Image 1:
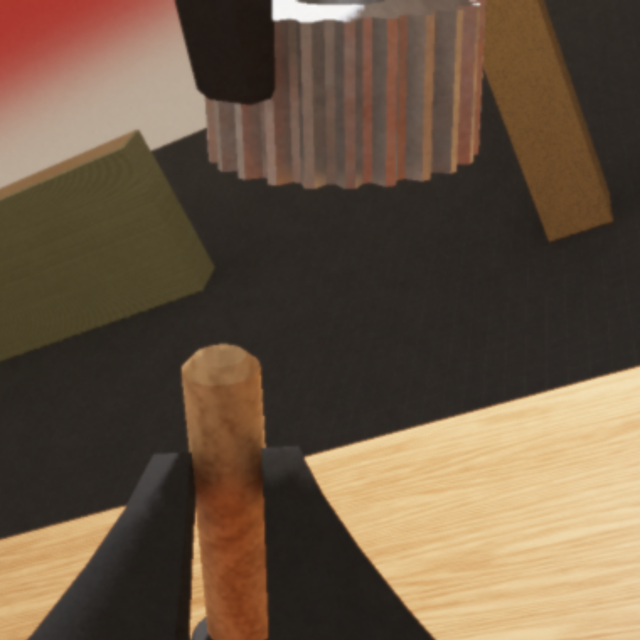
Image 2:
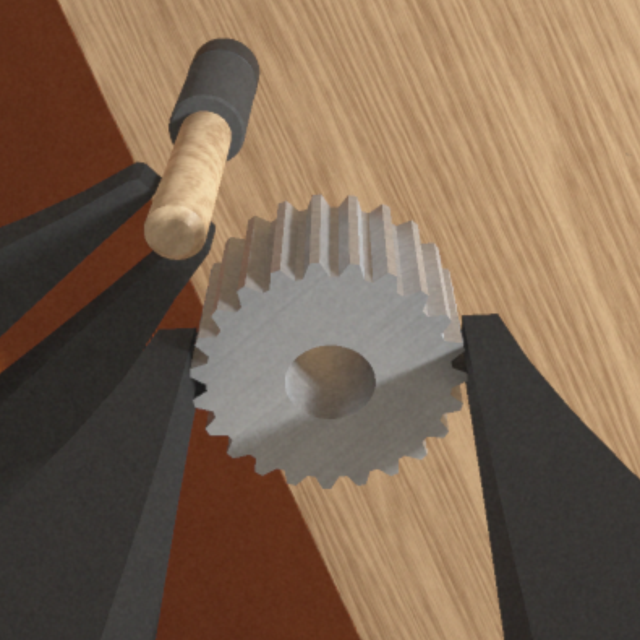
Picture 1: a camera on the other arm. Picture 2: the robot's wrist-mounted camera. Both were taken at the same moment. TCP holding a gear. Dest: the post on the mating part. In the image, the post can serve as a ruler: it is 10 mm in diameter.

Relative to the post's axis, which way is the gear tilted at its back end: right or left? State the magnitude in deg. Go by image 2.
Right, 0.6°

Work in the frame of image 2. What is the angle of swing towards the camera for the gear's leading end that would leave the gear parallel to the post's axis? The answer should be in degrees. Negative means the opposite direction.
-0.2

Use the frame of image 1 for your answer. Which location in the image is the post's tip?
(219, 355)

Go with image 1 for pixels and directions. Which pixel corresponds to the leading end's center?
(342, 149)

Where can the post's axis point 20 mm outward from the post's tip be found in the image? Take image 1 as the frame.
(207, 203)

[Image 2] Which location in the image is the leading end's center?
(330, 305)

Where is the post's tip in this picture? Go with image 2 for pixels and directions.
(173, 237)

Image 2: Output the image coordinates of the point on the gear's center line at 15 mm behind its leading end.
(330, 364)

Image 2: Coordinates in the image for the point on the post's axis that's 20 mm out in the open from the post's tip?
(153, 302)

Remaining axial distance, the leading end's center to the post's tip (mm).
20.6 mm

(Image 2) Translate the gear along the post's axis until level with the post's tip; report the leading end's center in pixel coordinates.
(332, 239)

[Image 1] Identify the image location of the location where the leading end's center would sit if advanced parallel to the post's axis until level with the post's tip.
(345, 292)

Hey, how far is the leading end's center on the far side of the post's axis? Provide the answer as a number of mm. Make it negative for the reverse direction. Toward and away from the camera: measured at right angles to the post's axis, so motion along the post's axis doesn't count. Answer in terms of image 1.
19.0

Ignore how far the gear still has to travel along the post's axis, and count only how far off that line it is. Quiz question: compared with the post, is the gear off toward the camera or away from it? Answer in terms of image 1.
Away from it
